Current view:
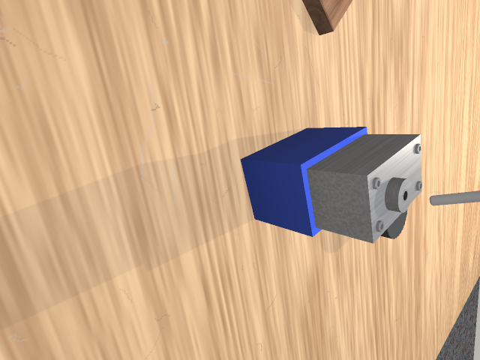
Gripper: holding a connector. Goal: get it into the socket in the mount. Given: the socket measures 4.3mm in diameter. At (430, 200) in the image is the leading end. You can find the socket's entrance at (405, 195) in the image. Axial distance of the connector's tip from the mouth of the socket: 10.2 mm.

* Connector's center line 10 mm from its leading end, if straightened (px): (461, 205)
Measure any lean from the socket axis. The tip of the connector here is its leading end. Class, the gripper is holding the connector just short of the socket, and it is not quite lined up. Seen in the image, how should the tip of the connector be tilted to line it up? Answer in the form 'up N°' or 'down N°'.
up 16°
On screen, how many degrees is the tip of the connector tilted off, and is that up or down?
16°, down
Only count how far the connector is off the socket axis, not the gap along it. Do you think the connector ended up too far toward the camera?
Yes
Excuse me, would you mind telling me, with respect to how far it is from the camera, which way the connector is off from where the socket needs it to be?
Too near the camera
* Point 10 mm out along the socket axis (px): (432, 199)
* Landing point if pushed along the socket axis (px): (403, 196)
